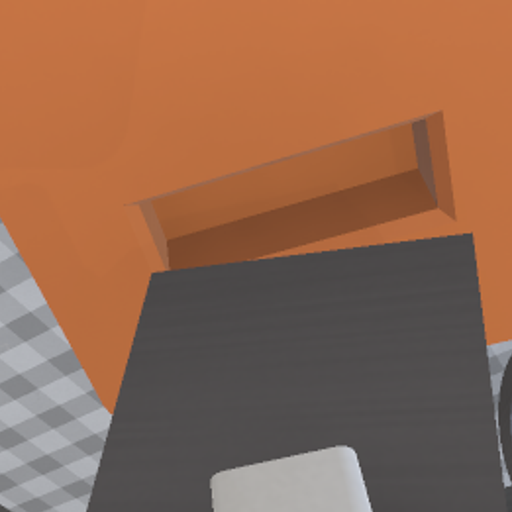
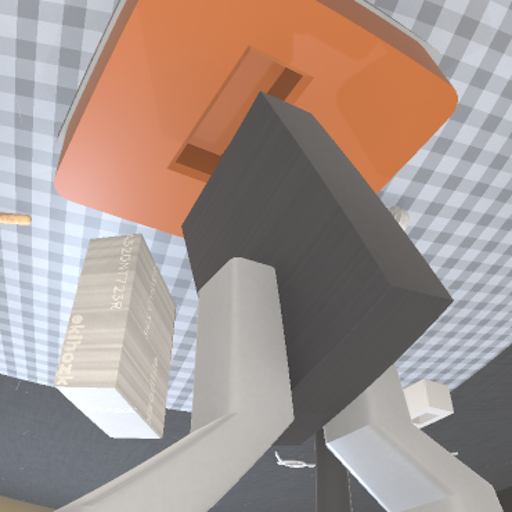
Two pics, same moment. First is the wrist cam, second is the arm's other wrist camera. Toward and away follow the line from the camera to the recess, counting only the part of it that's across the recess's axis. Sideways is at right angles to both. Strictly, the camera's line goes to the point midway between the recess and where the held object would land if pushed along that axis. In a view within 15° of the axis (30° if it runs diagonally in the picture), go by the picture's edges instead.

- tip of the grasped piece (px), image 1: [311, 295]
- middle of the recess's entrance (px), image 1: [290, 213]
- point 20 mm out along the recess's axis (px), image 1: [320, 319]
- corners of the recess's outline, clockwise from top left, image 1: [139, 211], [429, 125], [442, 215], [171, 289]
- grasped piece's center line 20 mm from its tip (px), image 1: [301, 430]
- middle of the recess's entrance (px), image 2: [236, 125]
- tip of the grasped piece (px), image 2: [244, 171]
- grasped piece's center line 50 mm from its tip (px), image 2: [330, 363]
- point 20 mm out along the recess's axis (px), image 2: [245, 185]
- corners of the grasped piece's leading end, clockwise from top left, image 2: [259, 90], [311, 113], [230, 239], [181, 225]
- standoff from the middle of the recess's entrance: 1.60 cm
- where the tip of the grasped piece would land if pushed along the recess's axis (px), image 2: [237, 125]
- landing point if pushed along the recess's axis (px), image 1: [289, 213]
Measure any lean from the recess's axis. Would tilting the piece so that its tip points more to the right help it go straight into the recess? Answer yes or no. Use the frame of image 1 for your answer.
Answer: no
